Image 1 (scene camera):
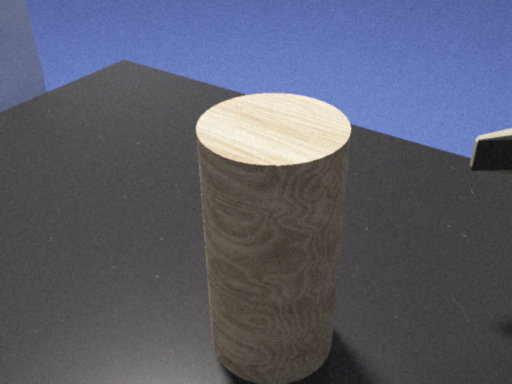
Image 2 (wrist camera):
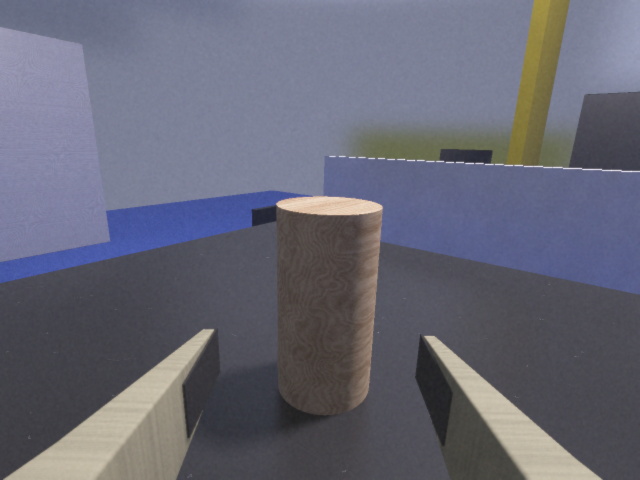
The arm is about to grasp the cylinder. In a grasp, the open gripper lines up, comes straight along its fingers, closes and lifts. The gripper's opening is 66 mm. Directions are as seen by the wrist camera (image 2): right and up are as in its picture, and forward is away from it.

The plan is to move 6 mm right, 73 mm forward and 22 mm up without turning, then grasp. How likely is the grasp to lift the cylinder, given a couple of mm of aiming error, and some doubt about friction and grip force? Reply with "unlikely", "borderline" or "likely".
unlikely
